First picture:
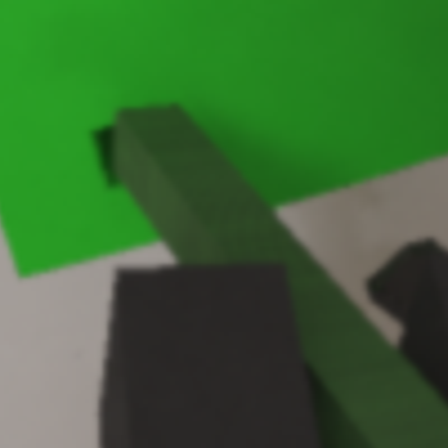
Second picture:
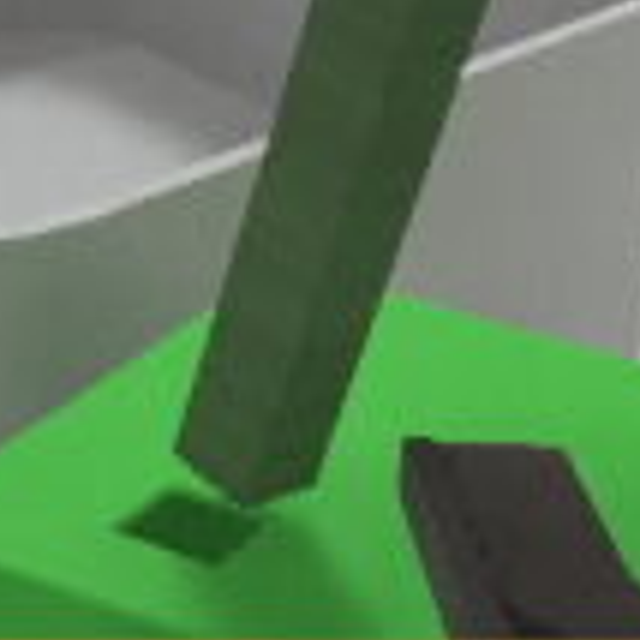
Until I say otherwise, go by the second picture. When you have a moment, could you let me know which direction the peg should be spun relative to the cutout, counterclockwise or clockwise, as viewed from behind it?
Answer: Counterclockwise

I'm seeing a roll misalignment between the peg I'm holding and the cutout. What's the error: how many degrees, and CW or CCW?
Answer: 16.8° CW

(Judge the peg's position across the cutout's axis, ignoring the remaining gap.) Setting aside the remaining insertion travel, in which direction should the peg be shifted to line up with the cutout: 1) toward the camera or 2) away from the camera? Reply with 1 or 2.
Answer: 1

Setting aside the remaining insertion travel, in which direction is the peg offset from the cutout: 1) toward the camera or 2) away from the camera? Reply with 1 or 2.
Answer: 2

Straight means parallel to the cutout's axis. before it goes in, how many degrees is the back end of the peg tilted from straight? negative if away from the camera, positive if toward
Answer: +3.9°

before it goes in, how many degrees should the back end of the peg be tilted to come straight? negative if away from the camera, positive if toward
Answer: -3.9°

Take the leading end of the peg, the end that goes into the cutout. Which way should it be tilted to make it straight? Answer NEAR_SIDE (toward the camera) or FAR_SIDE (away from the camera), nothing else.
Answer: NEAR_SIDE

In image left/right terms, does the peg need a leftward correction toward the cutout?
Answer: Yes

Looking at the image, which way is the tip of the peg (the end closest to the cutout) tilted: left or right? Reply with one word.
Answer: left
